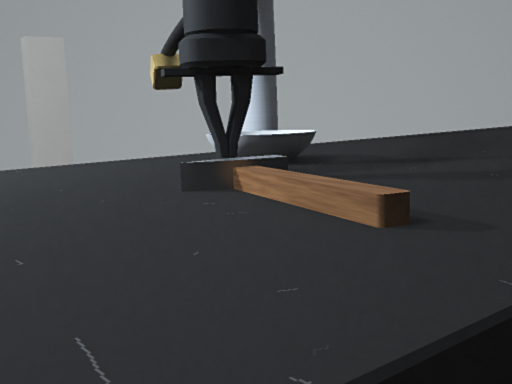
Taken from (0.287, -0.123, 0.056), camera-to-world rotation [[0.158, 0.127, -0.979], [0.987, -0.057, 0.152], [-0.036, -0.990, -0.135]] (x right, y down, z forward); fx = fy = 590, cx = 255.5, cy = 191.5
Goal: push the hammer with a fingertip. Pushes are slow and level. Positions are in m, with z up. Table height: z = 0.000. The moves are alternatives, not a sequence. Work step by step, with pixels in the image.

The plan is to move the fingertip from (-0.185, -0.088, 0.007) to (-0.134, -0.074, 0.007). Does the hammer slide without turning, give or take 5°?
Center of mass: (249, 174)
Path: (208, 175) to (233, 181)
Looking along the push, its line passes 0.015 m right of the center of mass.
Pushing on the right turns it counterclockwise.
Answer: No

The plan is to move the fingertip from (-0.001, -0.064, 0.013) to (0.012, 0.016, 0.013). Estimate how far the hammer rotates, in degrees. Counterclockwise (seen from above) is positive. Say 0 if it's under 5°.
Center of mass: (249, 174)
Path: (285, 196) to (446, 191)
Looking along the push, its line passes 0.141 m right of the center of mass.
Pushing on the right turns it counterclockwise.
Answer: 17
